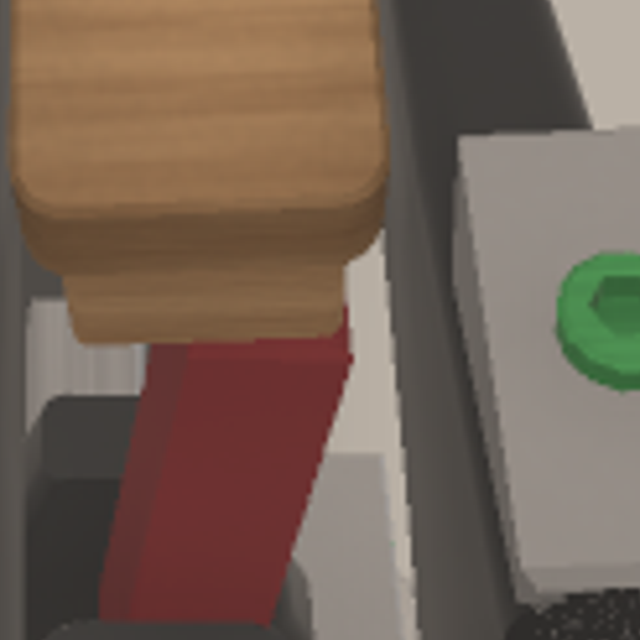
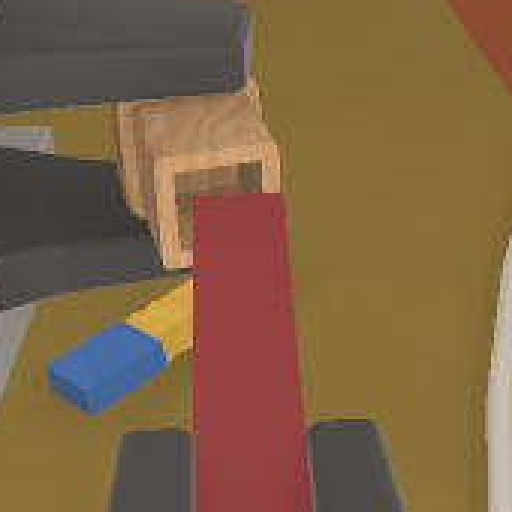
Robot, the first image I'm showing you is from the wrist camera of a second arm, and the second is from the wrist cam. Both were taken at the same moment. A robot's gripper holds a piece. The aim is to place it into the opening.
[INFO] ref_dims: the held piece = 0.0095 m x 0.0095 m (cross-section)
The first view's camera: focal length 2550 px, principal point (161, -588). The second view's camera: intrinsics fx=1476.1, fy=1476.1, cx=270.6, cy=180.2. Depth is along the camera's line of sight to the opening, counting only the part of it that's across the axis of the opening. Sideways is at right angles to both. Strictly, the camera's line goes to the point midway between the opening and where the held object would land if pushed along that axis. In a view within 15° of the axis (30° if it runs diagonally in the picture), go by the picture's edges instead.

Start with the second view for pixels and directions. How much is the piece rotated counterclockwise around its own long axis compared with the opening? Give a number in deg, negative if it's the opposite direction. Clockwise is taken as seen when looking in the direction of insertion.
0.0

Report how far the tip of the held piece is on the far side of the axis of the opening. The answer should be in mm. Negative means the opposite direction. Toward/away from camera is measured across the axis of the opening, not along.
-3.4

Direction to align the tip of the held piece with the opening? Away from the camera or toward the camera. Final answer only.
Away

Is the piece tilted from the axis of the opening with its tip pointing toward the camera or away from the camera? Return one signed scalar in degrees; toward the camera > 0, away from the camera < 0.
4.3

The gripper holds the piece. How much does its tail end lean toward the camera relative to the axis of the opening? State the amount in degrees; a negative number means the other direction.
-4.3
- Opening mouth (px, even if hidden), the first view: (202, 206)
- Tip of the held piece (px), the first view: (266, 278)
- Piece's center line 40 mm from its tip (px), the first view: (185, 585)
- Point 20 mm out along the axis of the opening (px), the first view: (207, 322)
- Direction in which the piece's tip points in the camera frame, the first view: [0.11, -0.75, -0.66]
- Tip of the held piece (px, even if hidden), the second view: (239, 227)
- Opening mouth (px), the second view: (220, 206)
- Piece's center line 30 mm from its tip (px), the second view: (249, 431)
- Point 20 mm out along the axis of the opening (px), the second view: (261, 294)
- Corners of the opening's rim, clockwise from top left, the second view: (172, 173), (261, 159), (265, 238), (179, 252)
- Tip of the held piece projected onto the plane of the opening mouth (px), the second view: (216, 179)
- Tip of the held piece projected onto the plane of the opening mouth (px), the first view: (267, 207)
